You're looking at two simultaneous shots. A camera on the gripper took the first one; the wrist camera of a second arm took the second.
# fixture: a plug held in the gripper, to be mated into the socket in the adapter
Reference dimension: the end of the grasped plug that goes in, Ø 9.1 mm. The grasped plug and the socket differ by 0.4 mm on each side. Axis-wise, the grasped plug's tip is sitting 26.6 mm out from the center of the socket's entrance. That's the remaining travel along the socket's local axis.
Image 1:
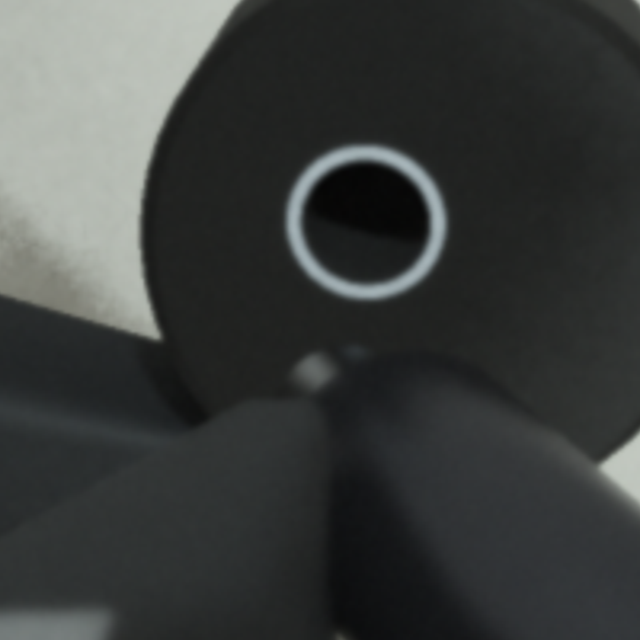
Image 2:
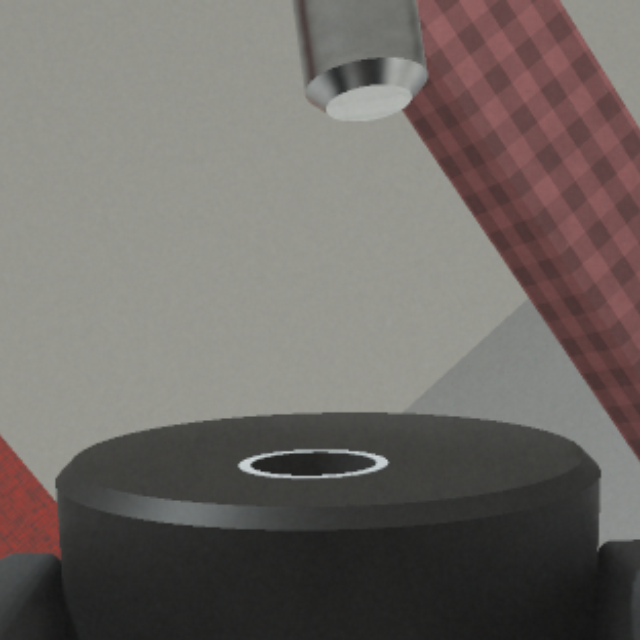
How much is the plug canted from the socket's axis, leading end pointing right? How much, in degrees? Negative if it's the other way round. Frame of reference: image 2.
+7

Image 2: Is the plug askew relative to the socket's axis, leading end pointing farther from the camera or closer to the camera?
closer

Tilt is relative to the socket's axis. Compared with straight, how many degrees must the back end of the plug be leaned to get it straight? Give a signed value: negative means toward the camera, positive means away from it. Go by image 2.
-19°

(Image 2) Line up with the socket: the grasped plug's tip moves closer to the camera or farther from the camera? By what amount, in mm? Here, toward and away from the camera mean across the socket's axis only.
closer, 0.8 mm

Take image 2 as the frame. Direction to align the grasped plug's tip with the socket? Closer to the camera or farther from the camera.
closer

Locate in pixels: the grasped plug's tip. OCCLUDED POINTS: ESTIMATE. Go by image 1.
(335, 409)

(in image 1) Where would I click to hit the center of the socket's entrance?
(366, 222)

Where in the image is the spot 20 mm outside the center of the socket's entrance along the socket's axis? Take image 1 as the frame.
(347, 307)

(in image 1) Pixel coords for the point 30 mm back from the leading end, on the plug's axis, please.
(497, 587)

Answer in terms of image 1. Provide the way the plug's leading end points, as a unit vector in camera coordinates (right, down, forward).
[-0.36, -0.29, 0.89]

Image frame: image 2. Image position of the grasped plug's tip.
(369, 103)

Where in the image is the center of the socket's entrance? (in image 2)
(313, 463)

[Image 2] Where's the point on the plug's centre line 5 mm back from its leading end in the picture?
(359, 38)

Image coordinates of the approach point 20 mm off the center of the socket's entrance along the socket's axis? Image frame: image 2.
(307, 197)

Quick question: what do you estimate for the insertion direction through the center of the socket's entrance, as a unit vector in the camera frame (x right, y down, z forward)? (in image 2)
[0.02, 0.97, 0.25]

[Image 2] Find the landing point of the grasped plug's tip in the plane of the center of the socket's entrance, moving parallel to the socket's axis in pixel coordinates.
(373, 460)

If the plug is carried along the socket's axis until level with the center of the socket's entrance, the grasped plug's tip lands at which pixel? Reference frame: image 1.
(361, 283)

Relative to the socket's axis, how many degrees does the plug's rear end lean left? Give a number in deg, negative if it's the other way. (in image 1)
-19

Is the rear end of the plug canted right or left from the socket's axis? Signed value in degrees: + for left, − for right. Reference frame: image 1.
-19
